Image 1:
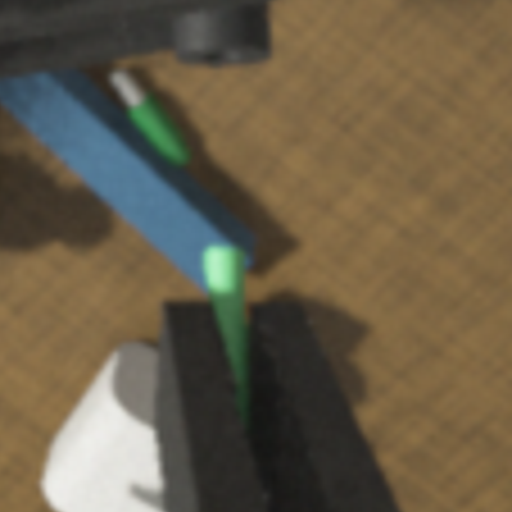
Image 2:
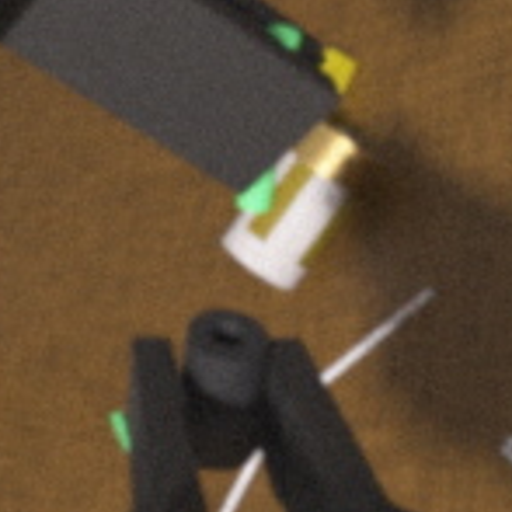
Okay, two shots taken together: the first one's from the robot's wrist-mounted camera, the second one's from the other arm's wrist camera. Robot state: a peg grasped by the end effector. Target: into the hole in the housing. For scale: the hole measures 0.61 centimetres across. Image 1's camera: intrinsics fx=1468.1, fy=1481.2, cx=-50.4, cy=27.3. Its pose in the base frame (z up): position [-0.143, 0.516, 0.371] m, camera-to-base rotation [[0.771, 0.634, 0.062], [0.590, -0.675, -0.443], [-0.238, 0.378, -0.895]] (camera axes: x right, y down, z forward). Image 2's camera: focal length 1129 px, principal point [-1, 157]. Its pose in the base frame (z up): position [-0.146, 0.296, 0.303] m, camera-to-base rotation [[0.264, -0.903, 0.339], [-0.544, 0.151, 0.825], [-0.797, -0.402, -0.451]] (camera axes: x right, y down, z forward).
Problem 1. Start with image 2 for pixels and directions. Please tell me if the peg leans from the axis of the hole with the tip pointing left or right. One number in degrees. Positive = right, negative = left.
0
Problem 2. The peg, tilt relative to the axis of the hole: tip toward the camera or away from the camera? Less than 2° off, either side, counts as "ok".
ok
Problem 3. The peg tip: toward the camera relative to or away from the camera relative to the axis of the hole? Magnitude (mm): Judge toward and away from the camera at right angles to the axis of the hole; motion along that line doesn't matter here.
0 mm
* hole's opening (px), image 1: [223, 57]
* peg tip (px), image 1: [225, 250]
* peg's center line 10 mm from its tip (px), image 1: [227, 322]
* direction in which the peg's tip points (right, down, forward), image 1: [0.01, -0.97, 0.22]
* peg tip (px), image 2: [254, 203]
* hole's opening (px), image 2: [227, 333]
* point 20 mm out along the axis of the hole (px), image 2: [241, 239]
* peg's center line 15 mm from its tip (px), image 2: [267, 122]
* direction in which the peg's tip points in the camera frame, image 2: [-0.01, 0.85, 0.52]
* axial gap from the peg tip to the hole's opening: 28 mm
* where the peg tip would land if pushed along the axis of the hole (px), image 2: [234, 336]
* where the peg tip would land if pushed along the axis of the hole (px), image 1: [217, 59]
